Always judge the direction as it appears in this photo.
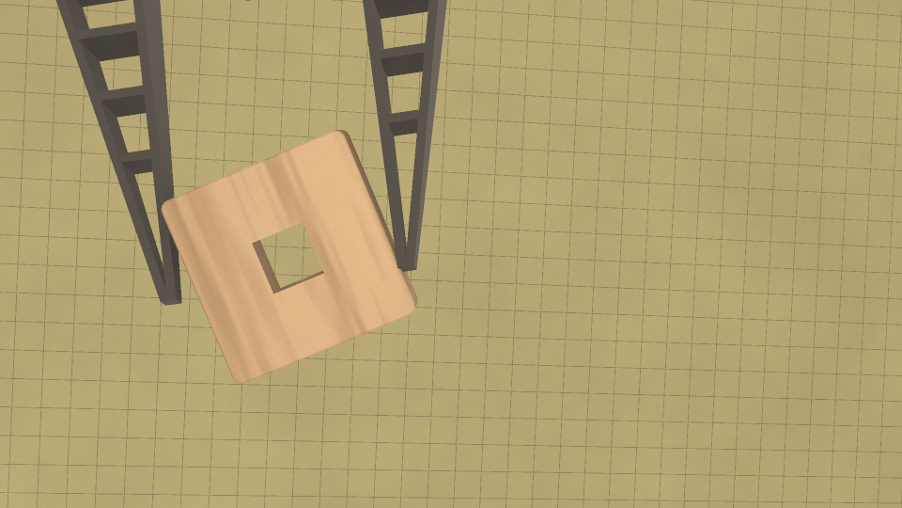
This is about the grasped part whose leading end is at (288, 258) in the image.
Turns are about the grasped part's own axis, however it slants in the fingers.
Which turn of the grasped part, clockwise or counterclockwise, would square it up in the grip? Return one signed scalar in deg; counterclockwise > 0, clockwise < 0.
-14

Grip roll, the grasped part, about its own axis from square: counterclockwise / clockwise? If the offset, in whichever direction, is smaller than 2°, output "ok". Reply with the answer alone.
Counterclockwise
